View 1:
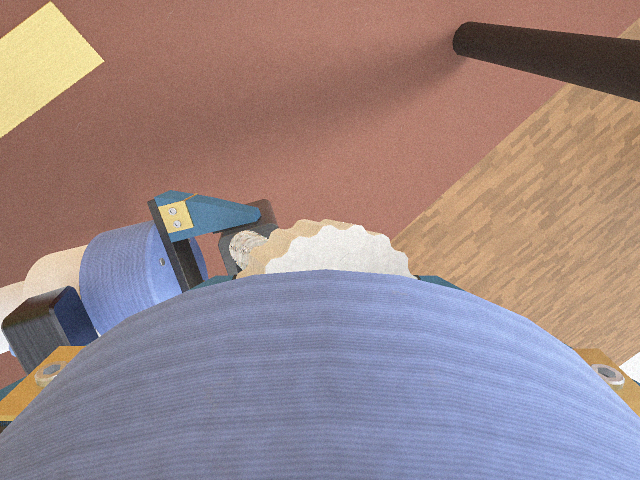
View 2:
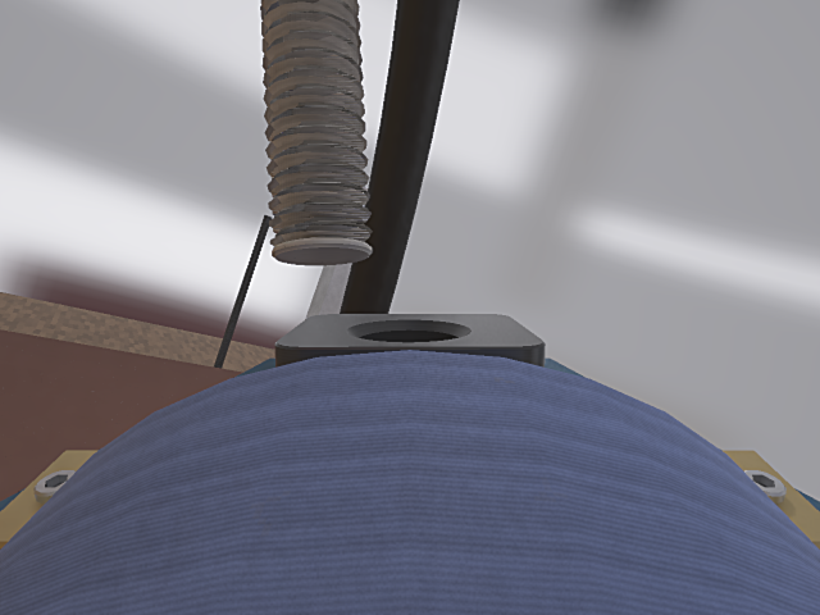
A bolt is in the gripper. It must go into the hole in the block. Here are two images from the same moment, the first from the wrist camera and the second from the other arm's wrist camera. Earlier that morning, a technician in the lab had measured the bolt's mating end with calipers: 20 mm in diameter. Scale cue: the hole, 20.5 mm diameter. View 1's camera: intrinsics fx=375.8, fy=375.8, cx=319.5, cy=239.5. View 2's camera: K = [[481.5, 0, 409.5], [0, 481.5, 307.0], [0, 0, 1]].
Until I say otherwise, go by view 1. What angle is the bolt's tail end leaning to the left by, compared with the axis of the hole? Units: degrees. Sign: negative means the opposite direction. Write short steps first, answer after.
Tip at (246, 247)
50 mm back along its center line: (267, 263)
If it were straight, that would be at (245, 278)
The difference has a component of 22.0 px to the right
At about 2.33 px/mm, that's 22.0 / 2.33 = 9.4 mm
Its tail end leans asin(9.4 / 50) = 11° that way, so its tip points to the left
So: -11
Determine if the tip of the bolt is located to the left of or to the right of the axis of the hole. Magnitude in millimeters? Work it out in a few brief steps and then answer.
Tip at (246, 247), hole at (253, 266)
Gap along the axis ≈ 14.1 mm
Pushed straight in, it lands at (246, 241)
Its miss has a component of 6.6 px to the left
Scale that way ≈ 1.69 px/mm
Offset = 6.6 / 1.69 = 3.9 mm
So: left, 3.9 mm
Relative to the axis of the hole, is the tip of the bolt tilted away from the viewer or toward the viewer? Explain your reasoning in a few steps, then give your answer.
Tip at (246, 247)
50 mm back along its center line: (267, 263)
If it were straight, that would be at (245, 278)
The difference has a component of 13.4 px toward the viewer
At about 2.17 px/mm, that's 13.4 / 2.17 = 6.2 mm
Its tail end leans asin(6.2 / 50) = 7° that way, so its tip points away from the viewer
So: away
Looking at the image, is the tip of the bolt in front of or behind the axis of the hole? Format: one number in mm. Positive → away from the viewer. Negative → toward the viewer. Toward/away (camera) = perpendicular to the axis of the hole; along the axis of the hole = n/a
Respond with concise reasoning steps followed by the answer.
View 1: tip at (246, 247), hole at (253, 266)
View 2: tip at (322, 257), hole at (408, 329)
Let g be the gap along the axis, d the offset away from view 1's camera, and s the offset to the right in view 1
s ≈ -3.9 mm
In view 1 it looks -11.0 mm out along the axis: 0.32 g + 0.95 d + 0.03 s = -11.0
In view 2 it looks 14.1 mm out along the axis: 0.98 g - 0.05 d + 0.17 s = 14.1
Solving: g = 14.2 mm, d = -16.3 mm
So: -16.3
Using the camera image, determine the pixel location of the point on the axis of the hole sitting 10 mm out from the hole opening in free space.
(253, 272)
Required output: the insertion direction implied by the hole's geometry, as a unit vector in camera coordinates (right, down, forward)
[-0.18, -0.25, 0.95]
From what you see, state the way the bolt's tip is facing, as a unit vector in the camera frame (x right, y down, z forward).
[-0.36, -0.12, 0.92]
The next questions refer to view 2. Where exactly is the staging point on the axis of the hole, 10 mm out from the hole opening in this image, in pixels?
(408, 278)
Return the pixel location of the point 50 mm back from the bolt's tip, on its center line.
(310, 15)
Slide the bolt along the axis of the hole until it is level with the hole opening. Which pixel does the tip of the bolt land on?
(324, 328)
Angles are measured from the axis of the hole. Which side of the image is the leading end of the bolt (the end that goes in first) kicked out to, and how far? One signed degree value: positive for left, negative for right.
-2°
